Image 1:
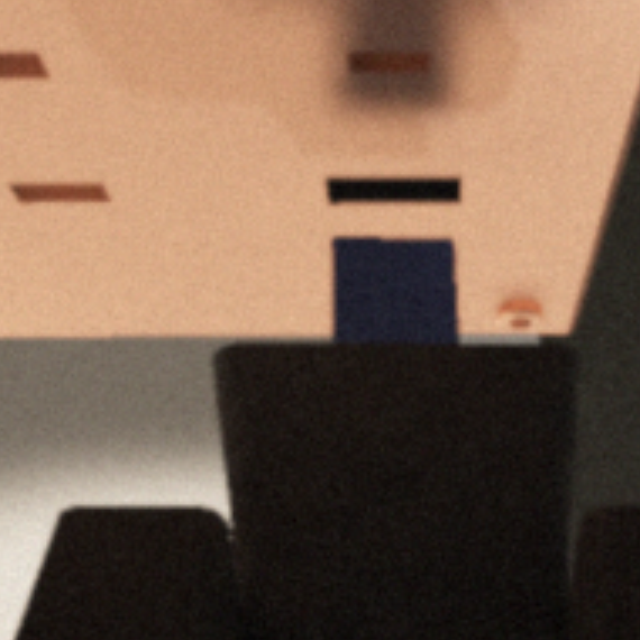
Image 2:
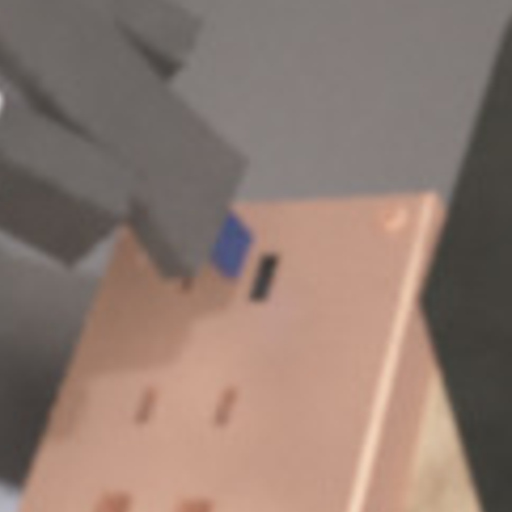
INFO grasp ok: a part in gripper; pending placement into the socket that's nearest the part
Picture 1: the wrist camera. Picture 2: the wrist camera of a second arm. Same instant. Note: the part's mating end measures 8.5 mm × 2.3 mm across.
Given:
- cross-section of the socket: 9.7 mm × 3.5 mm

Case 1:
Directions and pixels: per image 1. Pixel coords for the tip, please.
(392, 247)
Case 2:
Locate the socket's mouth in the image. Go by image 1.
(393, 190)
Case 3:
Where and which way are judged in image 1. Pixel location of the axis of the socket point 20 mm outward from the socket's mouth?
(393, 459)
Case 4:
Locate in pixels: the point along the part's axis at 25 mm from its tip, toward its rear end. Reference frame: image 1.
(402, 581)
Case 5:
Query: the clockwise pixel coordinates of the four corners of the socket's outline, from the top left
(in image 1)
(324, 177), (462, 176), (460, 203), (328, 204)
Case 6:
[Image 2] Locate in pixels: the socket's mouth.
(263, 278)
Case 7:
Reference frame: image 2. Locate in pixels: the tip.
(240, 258)
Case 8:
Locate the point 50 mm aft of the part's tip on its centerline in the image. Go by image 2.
(54, 43)
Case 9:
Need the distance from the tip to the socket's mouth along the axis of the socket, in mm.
5.3 mm
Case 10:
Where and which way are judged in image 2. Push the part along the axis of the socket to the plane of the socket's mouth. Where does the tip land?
(253, 278)
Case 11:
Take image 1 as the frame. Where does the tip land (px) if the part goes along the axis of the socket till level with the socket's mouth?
(392, 176)
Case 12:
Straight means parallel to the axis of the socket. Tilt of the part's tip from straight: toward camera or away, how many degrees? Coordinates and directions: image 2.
Toward, 7°
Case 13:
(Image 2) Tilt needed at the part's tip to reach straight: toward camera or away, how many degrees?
Away, 7°
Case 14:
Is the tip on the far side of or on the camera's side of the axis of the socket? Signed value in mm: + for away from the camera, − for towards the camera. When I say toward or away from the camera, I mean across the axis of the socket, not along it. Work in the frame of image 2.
1.1
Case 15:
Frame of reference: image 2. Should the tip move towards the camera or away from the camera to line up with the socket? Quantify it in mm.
towards, 1.1 mm
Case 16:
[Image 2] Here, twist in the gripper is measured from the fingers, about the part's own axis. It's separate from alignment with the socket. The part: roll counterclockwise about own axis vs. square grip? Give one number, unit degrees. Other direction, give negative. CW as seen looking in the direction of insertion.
-3
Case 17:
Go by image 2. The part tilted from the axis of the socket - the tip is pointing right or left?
right
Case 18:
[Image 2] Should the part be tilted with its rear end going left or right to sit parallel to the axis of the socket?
right
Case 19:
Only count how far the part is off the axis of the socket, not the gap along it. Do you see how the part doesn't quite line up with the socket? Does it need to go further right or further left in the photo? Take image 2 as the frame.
It needs to go further right.
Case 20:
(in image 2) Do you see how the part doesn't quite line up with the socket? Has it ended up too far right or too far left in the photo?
It's ended up too far left.
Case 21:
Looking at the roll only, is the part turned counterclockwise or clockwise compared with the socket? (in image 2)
clockwise
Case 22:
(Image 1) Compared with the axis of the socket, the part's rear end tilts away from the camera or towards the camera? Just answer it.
towards
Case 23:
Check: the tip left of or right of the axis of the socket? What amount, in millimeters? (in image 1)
left, 0.1 mm
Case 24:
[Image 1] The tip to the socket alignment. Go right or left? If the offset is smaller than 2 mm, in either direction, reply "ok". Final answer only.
ok
